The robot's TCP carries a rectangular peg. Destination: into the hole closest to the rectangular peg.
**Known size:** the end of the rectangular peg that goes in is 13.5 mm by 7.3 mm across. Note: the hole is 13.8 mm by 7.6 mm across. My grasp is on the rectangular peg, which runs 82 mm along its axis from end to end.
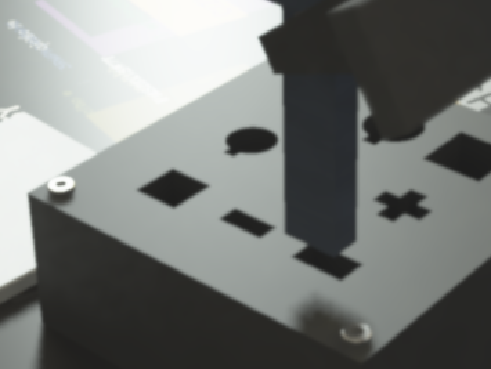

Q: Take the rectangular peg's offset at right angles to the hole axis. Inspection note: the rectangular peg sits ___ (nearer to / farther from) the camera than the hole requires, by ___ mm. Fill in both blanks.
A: Nearer to, 3.1 mm

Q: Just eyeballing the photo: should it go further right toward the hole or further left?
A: It should go further right.

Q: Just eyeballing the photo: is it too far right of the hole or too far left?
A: It's too far left.

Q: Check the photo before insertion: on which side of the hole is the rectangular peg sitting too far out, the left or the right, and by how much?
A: The left, 1.4 mm
